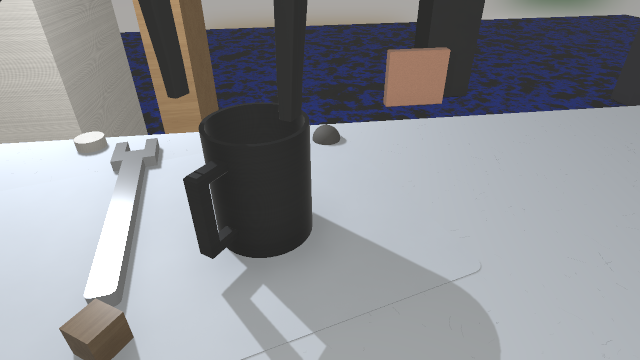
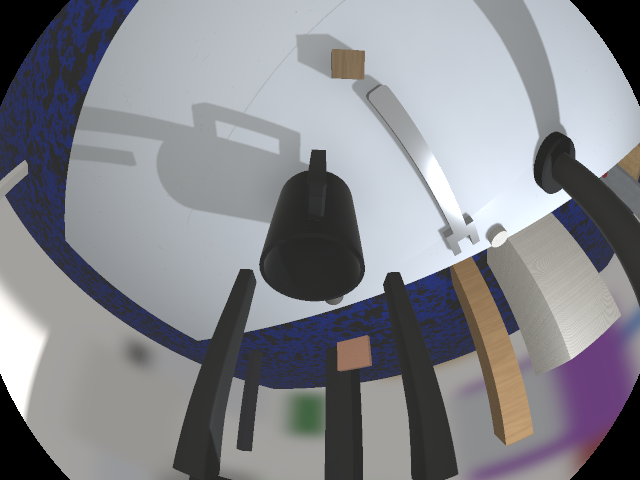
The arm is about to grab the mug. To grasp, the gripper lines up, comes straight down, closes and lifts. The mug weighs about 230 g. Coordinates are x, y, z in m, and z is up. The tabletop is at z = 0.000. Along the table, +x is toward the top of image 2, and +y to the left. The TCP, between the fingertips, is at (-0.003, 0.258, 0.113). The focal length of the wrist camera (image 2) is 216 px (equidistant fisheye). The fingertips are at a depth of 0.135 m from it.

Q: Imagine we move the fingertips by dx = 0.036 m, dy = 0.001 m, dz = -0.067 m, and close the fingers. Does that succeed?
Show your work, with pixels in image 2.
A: Open fingertips: (266, 178) and (375, 180)
Their height above the table: 0.047 m
Way in: clear.
The fingers overlap it by 0.037 m from their tips.
Width at the pads: 0.011 m
Once gripped, the pads press on it about 5° from head-on.
Weight: about 230 g
Center of mass: (314, 222), 0.050 m horizontally from the middle of where it's gripped
The pads can hold that.
Answer: Yes
